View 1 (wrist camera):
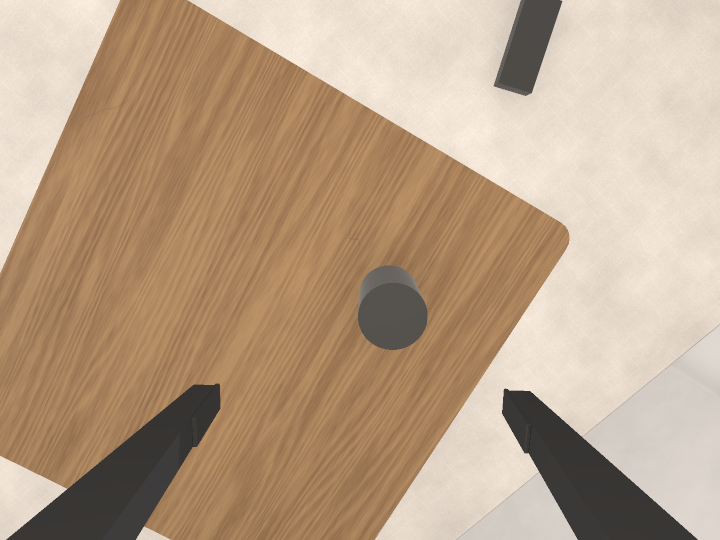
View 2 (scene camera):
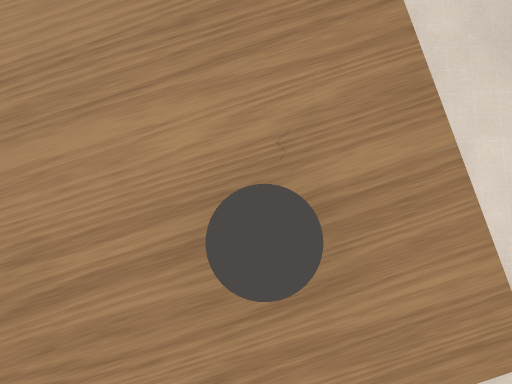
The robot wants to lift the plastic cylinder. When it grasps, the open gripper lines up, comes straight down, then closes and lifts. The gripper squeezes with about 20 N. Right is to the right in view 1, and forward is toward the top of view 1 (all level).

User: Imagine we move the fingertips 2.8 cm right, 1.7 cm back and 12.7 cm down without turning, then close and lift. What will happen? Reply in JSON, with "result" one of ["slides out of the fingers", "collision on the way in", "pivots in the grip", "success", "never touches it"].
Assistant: {"result": "slides out of the fingers"}

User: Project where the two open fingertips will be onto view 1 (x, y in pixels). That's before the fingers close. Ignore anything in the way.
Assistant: (328, 329) and (490, 332)
